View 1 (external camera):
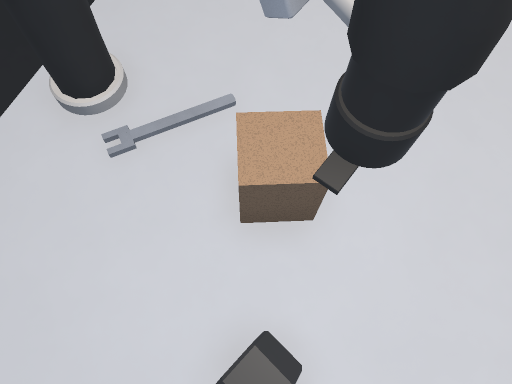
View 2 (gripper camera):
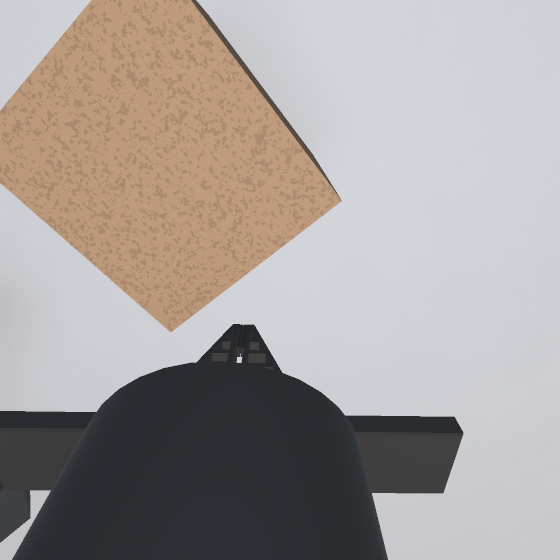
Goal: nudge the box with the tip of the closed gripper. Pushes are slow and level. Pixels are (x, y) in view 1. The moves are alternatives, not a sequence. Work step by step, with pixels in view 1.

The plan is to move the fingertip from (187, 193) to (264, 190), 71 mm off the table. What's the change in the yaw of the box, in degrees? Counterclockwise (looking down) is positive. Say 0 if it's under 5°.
Center of mass: (277, 170)
Looking along the push, its line passes 31 mm right of the center of mass.
Pushing on the right turns it counterclockwise.
Answer: 24

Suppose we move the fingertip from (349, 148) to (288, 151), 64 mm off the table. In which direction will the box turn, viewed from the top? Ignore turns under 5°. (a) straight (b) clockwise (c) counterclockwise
Center of mass: (277, 170)
Looking along the push, its line passes 13 mm right of the center of mass.
Pushing on the right turns it counterclockwise.
Answer: c
